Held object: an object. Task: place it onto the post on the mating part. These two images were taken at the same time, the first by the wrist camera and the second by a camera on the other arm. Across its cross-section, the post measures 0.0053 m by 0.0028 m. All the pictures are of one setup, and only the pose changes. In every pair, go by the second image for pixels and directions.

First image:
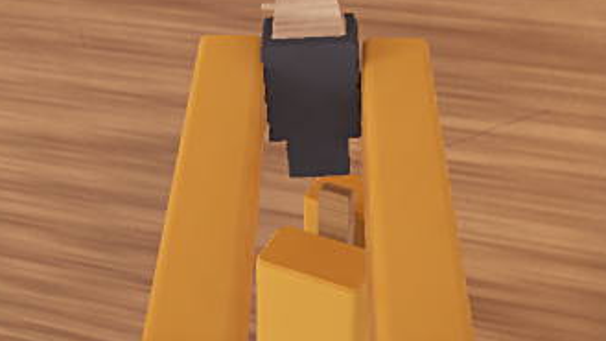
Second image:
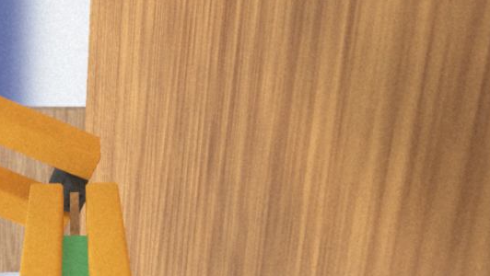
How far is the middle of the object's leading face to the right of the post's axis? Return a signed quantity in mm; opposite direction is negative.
0
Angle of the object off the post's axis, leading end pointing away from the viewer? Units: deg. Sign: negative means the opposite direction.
-1
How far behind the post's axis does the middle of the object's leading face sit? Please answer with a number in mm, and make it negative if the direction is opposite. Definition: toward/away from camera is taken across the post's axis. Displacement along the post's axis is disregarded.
+3
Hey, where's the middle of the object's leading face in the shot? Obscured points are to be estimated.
[74, 200]
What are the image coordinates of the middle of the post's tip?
[74, 198]
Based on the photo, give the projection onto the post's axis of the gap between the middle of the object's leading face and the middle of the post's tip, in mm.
4 mm

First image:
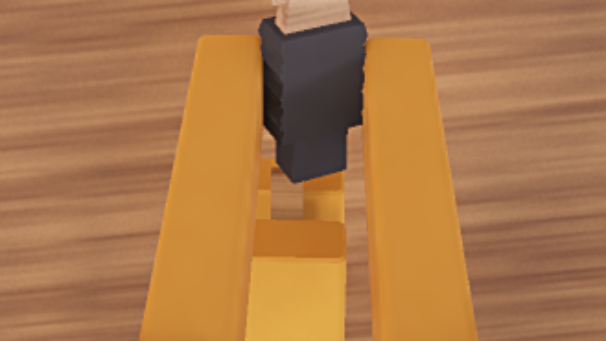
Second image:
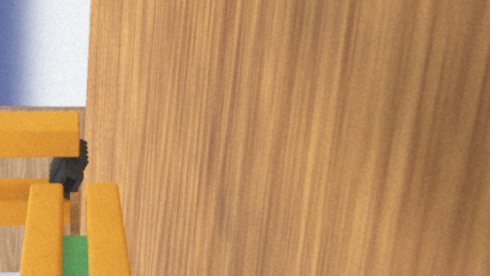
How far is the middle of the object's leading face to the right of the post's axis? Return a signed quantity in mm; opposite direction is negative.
-2
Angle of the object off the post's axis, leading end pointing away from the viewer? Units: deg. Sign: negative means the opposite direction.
0
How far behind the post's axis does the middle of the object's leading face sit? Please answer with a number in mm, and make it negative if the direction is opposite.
-4
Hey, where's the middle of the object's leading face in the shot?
[68, 185]
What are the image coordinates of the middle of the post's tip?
[74, 198]
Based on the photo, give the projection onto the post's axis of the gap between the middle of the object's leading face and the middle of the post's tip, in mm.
2 mm
